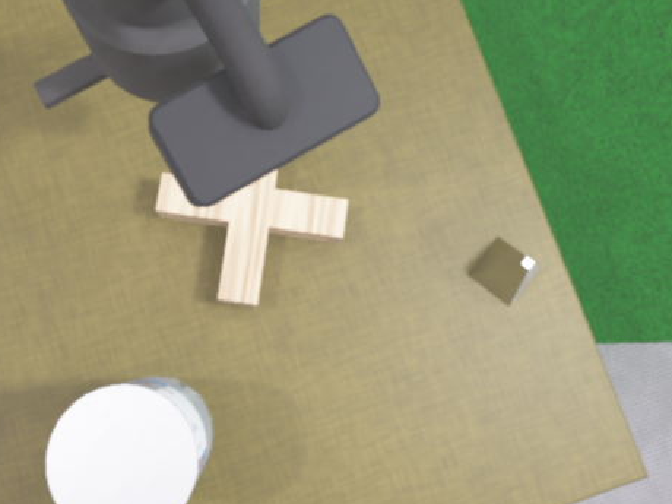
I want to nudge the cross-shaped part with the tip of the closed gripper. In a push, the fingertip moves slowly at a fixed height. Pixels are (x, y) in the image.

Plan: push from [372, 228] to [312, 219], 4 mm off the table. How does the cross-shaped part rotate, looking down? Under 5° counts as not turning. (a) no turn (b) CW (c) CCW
a
